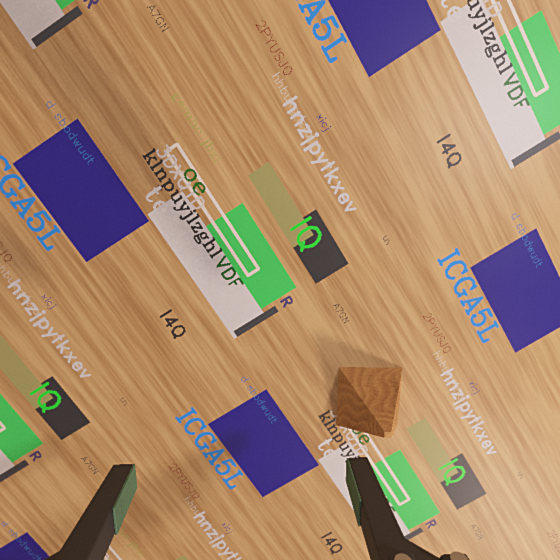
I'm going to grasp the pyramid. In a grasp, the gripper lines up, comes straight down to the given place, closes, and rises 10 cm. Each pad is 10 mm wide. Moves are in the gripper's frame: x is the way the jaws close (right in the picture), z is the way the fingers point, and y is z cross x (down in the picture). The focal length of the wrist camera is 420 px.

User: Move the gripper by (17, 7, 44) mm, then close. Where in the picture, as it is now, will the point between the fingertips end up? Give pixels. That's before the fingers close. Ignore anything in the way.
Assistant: (282, 423)

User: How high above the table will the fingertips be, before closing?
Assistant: 20 mm

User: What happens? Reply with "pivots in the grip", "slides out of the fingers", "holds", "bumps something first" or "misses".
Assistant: bumps something first

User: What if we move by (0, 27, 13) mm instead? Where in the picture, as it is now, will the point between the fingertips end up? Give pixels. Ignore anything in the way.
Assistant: (245, 507)

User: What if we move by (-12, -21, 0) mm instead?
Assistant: (208, 422)
